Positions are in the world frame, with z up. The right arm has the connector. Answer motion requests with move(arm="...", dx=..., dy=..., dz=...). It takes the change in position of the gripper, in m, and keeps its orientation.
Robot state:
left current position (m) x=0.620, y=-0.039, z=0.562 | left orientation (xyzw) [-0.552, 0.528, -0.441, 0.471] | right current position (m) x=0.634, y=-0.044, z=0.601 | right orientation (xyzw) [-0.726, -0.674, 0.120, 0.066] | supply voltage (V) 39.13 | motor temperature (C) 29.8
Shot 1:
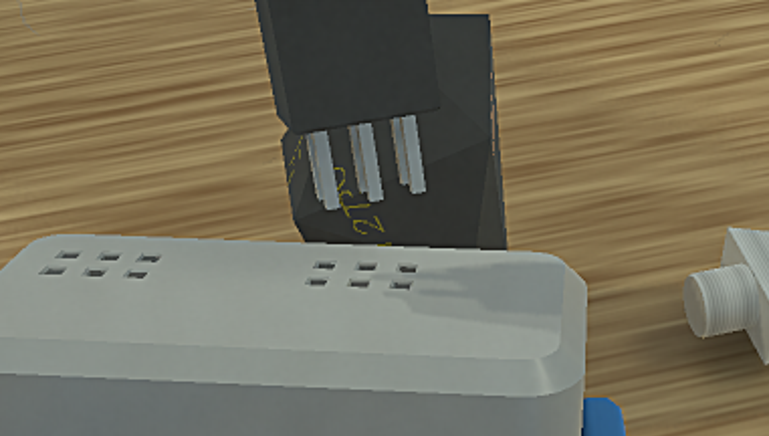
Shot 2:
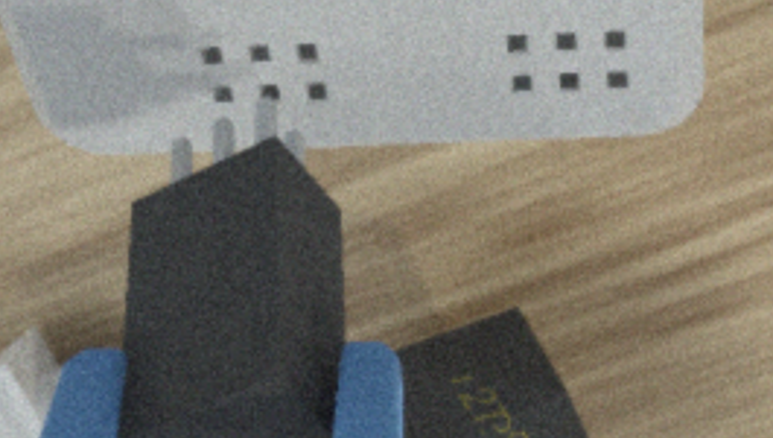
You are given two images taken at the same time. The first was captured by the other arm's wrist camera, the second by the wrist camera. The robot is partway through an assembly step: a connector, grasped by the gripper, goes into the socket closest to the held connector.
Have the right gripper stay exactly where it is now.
move(arm="right", dx=0.000, dy=0.000, dz=0.000)
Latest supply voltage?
39.13 V
